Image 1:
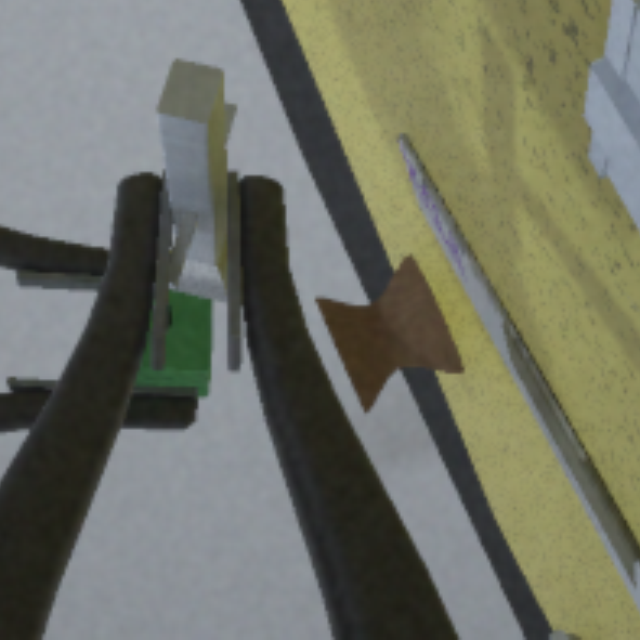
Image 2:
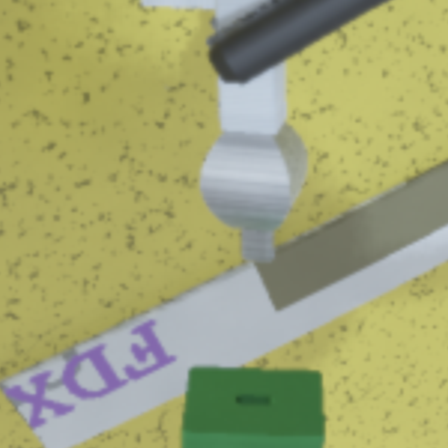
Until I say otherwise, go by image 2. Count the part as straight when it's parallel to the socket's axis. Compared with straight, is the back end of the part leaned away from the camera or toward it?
Toward the camera
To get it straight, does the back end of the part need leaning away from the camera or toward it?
Away from the camera
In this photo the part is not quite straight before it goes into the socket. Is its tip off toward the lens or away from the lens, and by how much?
Away from the lens, 3°
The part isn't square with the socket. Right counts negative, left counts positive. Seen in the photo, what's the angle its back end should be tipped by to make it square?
-3°
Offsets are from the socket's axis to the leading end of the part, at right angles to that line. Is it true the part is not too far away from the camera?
No
